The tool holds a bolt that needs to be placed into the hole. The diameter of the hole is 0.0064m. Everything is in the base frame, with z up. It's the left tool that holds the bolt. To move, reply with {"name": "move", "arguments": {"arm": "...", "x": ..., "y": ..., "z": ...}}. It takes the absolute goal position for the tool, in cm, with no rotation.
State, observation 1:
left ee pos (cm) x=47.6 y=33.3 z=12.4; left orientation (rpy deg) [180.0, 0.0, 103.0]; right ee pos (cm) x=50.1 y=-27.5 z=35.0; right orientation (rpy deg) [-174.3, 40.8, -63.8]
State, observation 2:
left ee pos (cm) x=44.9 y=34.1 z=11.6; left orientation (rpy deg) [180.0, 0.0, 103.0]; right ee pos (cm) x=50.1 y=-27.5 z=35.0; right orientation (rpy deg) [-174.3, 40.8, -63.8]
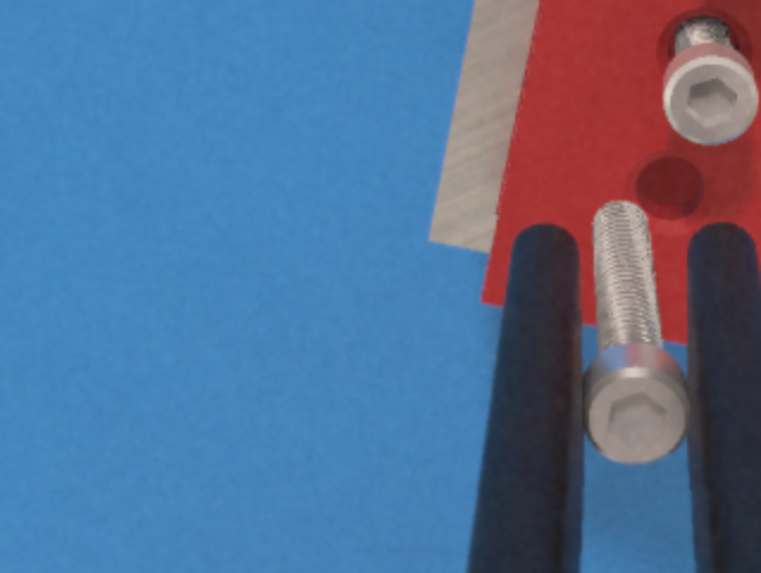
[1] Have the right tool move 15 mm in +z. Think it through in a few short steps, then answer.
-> Now at x=50.1 y=-27.5 z=35.0
Move by x=0.0 y=0.0 z=1.5
x: 50.1 + 0.0 = 50.1
y: -27.5 + 0.0 = -27.5
z: 35.0 + 1.5 = 36.5
Answer: {"name": "move", "arguments": {"arm": "right", "x": 50.1, "y": -27.5, "z": 36.5}}
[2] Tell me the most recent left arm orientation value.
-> [180.0, 0.0, 103.0]
